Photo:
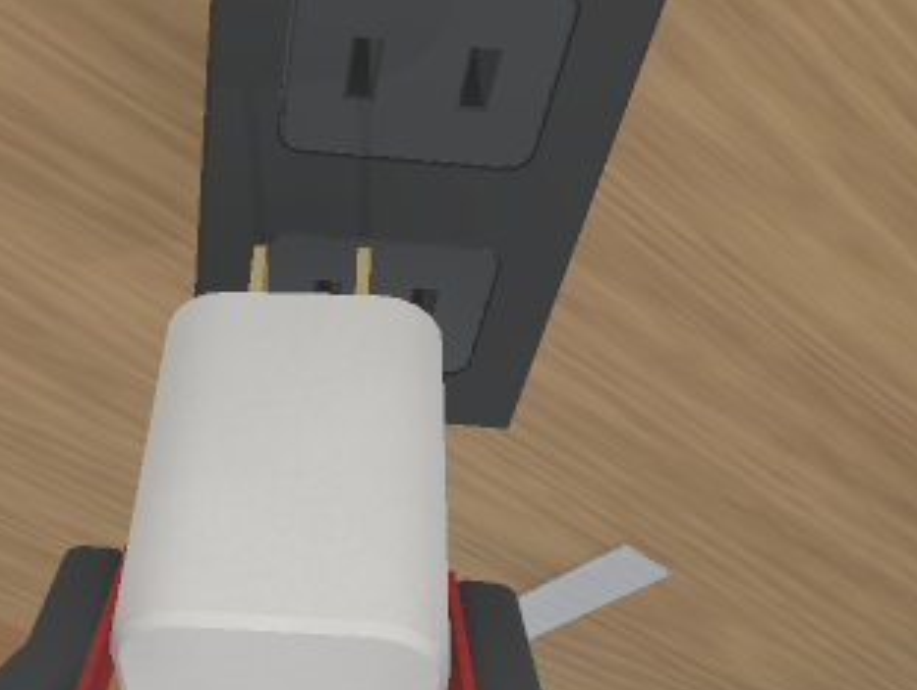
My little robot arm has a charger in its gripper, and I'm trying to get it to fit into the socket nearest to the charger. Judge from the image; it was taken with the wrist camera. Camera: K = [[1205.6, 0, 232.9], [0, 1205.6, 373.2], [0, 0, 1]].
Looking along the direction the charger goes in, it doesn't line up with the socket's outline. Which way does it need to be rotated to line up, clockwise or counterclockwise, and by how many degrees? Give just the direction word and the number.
clockwise 7

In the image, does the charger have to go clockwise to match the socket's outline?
Yes.

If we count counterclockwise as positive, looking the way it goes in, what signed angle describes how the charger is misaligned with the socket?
7°

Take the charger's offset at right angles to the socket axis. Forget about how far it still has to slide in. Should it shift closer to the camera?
No

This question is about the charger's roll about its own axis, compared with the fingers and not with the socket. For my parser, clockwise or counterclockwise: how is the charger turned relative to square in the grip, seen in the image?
counterclockwise

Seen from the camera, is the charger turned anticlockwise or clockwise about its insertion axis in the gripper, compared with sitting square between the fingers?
Anticlockwise

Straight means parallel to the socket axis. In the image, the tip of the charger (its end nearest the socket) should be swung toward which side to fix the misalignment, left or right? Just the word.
left

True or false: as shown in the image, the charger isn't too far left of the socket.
False
